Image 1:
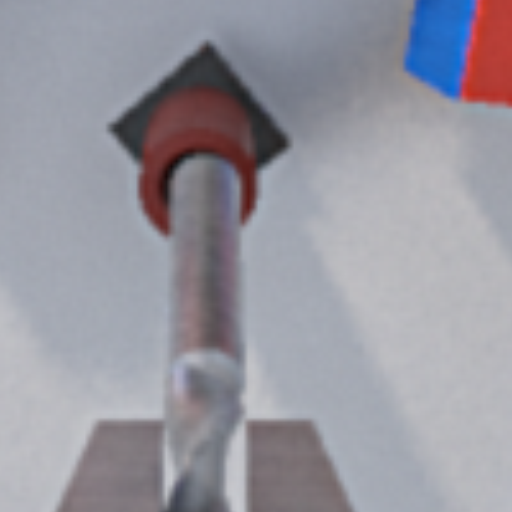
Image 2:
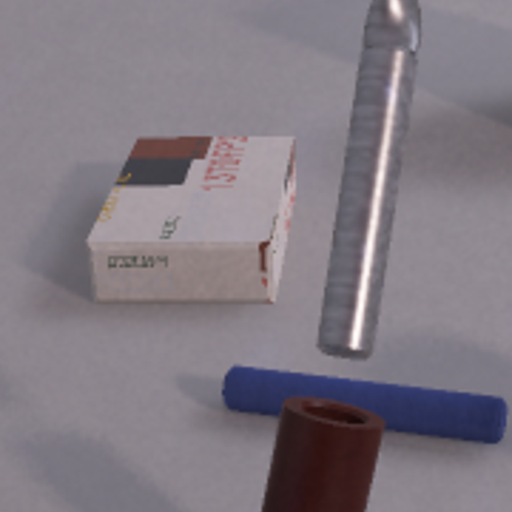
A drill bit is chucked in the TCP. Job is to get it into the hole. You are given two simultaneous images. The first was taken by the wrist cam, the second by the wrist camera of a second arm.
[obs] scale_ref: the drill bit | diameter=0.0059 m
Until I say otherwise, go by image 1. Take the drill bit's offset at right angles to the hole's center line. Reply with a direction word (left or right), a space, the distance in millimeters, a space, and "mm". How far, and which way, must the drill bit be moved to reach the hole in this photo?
left 0.7 mm
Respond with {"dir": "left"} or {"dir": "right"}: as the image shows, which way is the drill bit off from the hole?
{"dir": "right"}
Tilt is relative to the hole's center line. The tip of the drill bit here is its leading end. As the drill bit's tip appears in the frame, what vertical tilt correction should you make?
Tip tilted down
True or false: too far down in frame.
False
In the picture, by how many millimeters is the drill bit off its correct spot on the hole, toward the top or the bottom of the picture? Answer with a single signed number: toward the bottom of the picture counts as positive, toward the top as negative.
-1.9 mm
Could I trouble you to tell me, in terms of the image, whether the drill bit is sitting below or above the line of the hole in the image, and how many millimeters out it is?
Above, 1.9 mm
